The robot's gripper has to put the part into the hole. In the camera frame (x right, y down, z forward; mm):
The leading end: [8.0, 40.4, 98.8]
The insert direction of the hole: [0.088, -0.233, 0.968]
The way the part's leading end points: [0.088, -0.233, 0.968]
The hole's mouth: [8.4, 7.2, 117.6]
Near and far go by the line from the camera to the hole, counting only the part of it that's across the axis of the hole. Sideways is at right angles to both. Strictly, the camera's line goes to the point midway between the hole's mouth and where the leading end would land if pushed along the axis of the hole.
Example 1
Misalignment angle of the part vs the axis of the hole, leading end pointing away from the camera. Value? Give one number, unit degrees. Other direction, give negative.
0.0
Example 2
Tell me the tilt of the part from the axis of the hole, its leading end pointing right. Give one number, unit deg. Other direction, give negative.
0.0
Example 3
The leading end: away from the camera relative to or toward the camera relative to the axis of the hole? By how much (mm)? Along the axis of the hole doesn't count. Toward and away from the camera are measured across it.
away, 27.8 mm
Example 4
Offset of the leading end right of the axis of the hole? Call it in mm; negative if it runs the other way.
2.2
